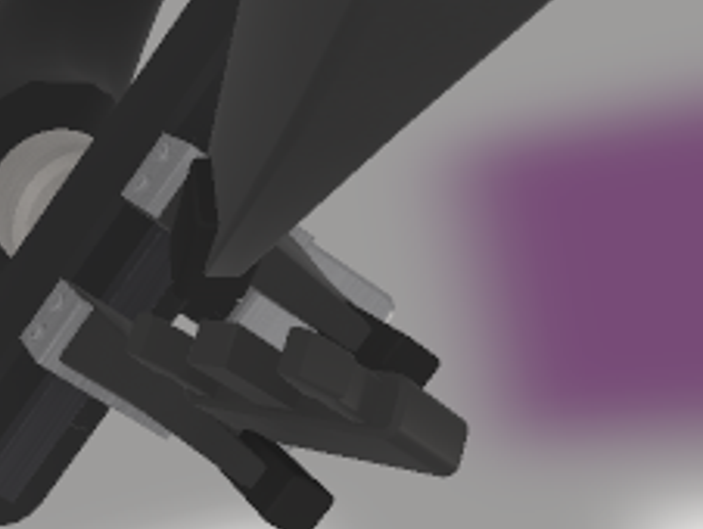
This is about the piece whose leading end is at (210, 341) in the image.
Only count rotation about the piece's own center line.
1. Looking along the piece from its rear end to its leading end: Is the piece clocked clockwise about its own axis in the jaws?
yes

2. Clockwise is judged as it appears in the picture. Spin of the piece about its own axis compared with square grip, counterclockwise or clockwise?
counterclockwise
